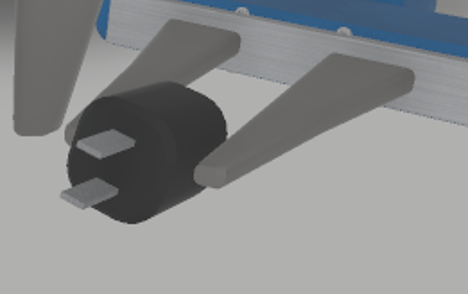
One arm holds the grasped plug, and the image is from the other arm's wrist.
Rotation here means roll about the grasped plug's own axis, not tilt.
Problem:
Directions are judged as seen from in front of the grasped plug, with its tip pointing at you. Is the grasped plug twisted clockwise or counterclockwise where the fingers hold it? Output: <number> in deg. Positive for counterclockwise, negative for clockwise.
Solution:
-9
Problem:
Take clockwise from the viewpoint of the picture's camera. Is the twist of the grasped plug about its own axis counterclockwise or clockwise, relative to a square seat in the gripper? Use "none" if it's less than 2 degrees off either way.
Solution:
clockwise
